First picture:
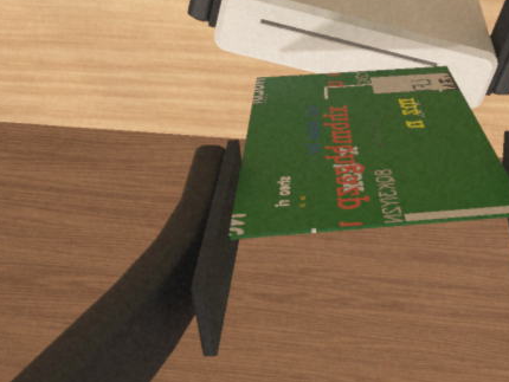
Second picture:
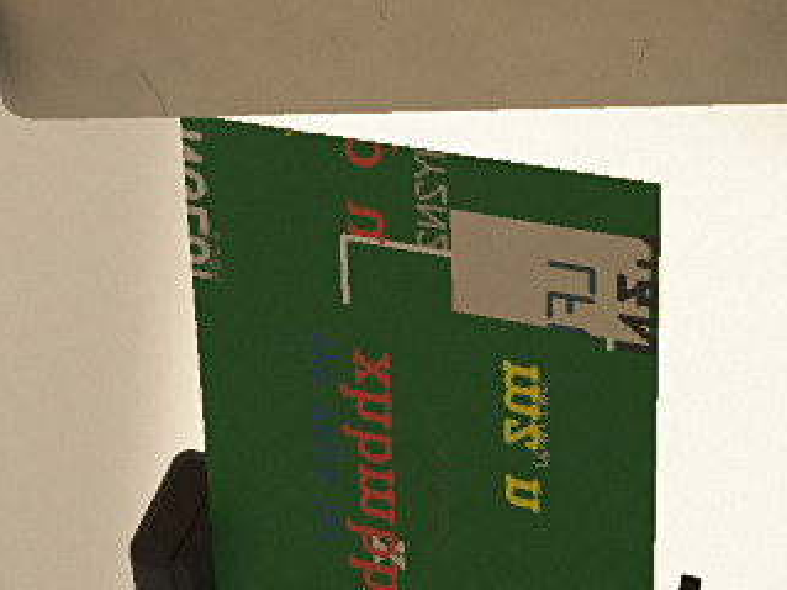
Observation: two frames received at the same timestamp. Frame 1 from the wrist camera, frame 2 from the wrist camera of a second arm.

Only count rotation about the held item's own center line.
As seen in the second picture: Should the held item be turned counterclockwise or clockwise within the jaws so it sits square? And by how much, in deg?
0°

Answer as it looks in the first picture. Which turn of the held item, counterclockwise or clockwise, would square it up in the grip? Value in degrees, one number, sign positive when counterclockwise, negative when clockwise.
0
